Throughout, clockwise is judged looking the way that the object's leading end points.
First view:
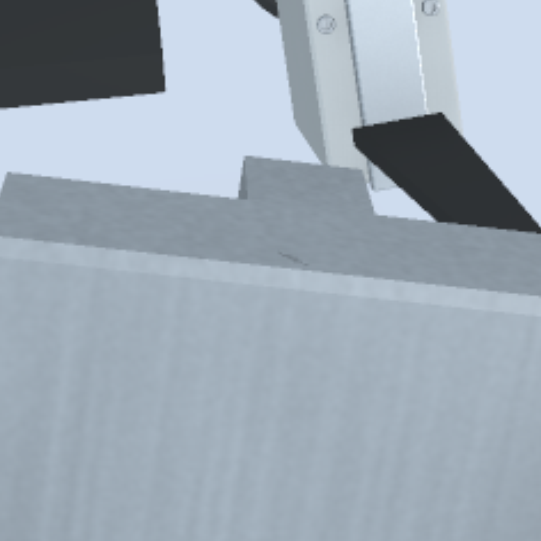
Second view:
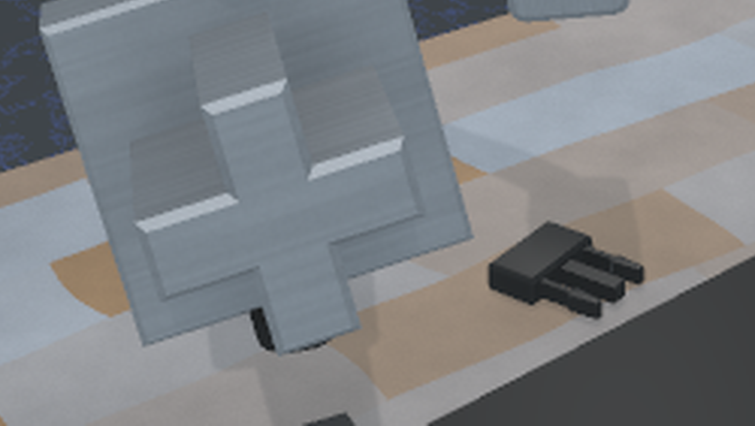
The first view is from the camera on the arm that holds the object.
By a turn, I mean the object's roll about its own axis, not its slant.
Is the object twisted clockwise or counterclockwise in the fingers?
clockwise
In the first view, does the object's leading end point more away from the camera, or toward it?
away
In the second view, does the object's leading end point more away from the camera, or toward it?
toward
